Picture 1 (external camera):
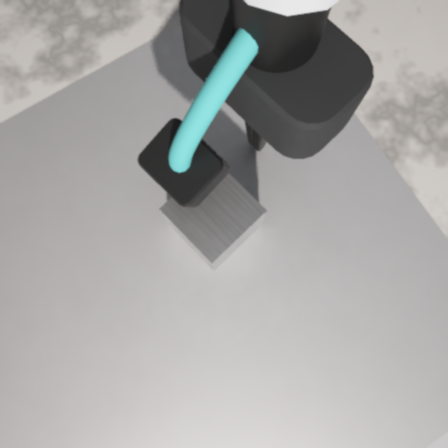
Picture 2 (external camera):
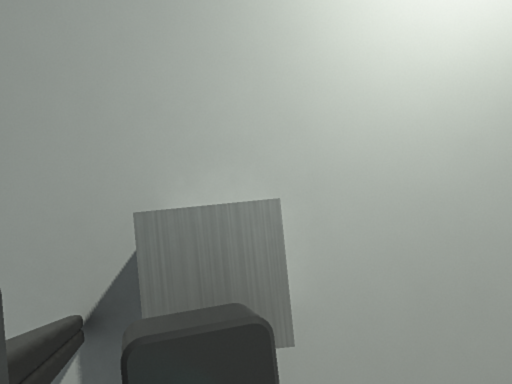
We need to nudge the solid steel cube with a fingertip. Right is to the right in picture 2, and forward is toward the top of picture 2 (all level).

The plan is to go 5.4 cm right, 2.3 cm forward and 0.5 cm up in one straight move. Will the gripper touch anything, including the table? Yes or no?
Yes
